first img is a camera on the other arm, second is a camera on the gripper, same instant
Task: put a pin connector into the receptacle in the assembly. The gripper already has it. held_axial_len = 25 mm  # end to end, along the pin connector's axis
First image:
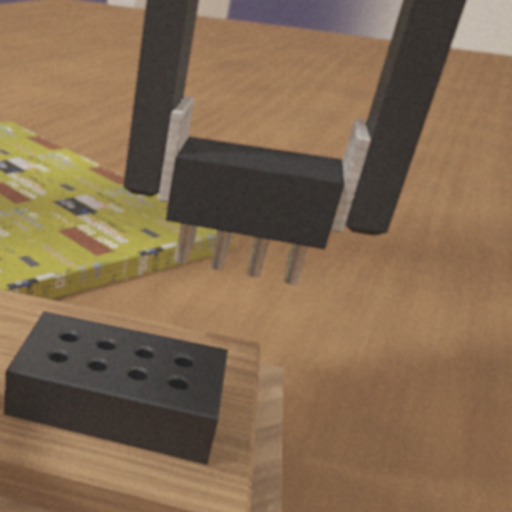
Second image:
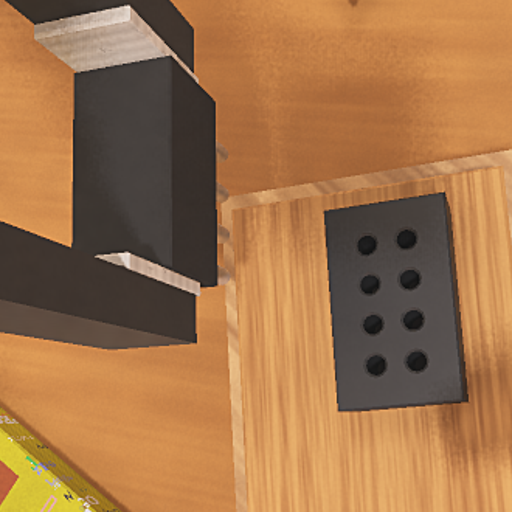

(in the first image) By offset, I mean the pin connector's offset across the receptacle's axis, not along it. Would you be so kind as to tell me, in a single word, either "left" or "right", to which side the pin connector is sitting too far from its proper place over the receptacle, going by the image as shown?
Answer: right

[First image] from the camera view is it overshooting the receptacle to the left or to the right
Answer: to the right

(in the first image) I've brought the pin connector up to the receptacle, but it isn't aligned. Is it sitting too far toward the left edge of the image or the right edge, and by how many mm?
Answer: The right edge, 20.0 mm

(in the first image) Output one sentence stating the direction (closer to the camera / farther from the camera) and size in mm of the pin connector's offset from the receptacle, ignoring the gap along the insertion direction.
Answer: The pin connector is 32.7 mm farther from the camera.

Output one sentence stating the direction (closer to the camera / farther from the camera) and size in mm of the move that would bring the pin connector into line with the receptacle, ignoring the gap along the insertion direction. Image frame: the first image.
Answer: Move it 32.7 mm closer to the camera.

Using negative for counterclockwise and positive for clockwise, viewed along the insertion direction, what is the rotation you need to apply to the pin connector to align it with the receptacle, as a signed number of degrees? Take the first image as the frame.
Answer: -2°

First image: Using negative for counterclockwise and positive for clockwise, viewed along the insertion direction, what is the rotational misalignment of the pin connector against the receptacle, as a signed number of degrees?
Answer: +2°
